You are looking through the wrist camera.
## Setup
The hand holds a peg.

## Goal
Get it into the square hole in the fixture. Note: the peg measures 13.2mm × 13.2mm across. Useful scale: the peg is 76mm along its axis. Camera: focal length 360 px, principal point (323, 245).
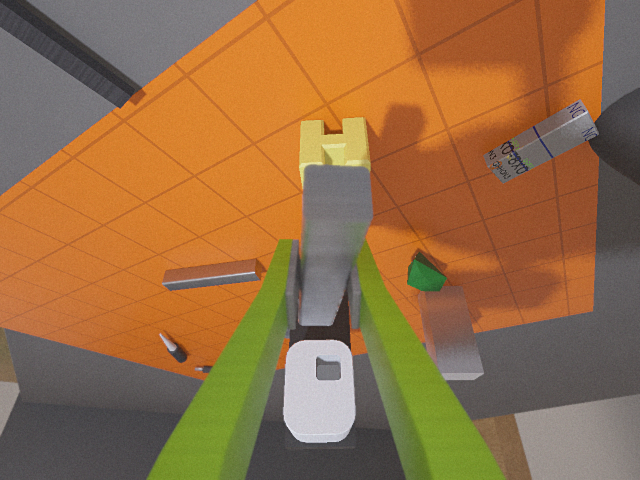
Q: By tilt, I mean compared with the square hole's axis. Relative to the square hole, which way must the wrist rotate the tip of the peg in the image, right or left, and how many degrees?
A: Right, 4 degrees
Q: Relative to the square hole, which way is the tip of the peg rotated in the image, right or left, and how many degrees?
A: Left, 4 degrees
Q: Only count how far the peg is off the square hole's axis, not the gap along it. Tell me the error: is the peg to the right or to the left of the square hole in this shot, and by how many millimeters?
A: To the left, 5 millimeters
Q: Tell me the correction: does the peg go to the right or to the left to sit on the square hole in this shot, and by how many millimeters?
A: To the right, 5 millimeters
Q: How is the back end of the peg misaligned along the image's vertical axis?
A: Tilted down
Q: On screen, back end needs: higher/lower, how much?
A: Higher, 7°
